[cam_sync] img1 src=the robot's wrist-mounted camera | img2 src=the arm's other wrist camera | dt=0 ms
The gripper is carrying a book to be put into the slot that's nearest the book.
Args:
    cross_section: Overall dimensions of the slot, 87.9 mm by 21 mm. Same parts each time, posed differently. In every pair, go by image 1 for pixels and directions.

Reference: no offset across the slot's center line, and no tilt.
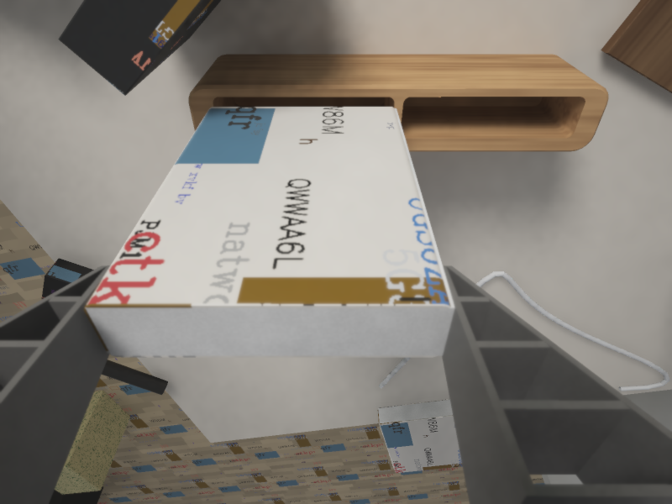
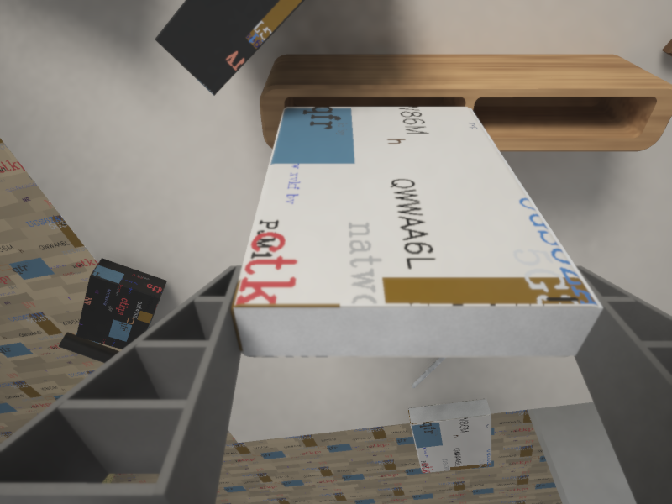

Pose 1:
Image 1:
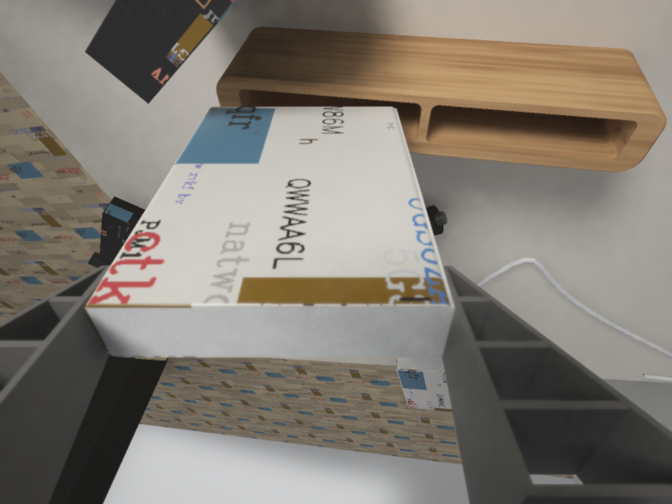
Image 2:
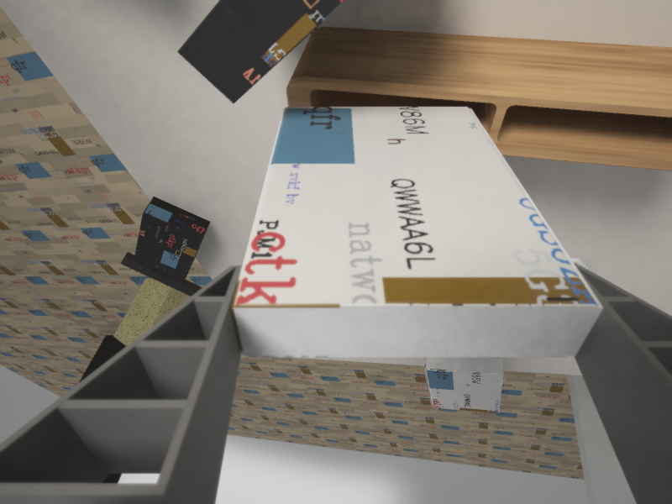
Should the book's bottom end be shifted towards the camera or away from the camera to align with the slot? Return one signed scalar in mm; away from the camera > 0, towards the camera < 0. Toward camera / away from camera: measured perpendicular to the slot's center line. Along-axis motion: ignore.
-3.7
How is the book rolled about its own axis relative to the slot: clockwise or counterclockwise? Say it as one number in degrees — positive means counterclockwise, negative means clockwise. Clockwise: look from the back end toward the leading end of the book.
0.0
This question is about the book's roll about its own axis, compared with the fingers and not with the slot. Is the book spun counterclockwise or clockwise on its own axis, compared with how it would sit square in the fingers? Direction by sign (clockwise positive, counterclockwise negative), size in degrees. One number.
0.0
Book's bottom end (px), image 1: (303, 127)
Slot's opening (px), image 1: (328, 115)
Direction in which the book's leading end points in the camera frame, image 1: [0.00, -0.63, 0.77]

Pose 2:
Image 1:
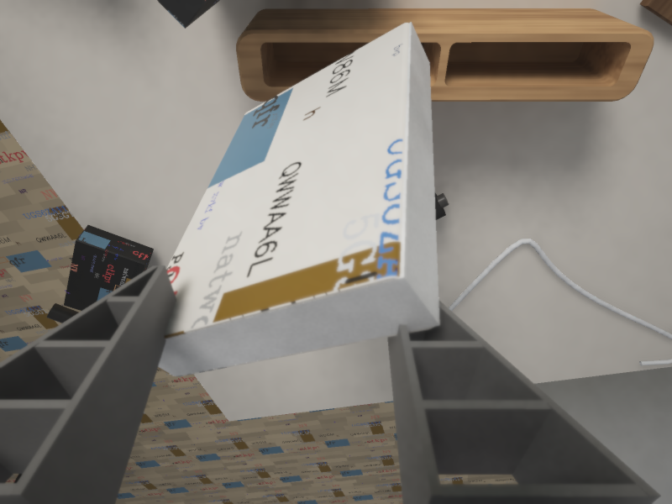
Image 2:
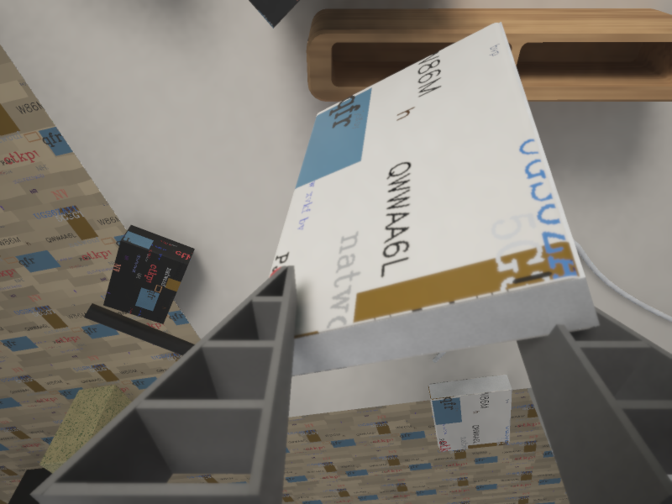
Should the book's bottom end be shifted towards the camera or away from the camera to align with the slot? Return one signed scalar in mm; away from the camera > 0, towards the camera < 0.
-2.3
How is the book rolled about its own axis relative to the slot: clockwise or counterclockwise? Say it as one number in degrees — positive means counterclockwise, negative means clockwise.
+31.2
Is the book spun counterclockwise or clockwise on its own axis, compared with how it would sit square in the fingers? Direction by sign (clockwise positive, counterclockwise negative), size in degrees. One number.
-31.7
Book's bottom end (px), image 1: (329, 91)
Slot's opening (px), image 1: (350, 65)
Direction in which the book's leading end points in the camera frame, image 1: [0.13, -0.75, 0.65]

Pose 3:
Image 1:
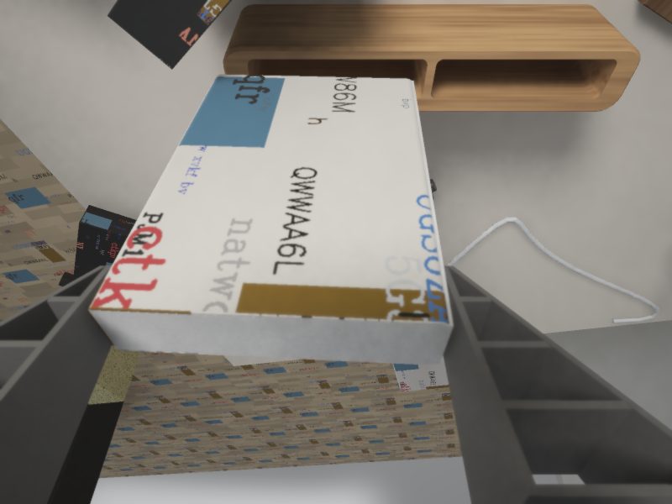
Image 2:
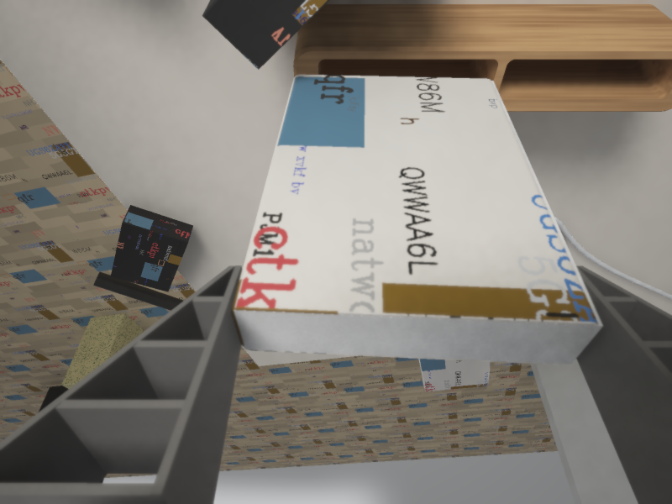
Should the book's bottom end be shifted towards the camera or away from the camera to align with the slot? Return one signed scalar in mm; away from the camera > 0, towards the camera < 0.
+4.8
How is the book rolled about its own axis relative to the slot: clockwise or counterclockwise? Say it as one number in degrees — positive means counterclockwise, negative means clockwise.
0.0
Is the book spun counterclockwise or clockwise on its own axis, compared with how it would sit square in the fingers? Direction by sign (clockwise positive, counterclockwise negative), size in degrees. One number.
+0.1
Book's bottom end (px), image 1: (314, 98)
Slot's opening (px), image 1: (337, 80)
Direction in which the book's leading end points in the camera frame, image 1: [0.05, -0.73, 0.68]
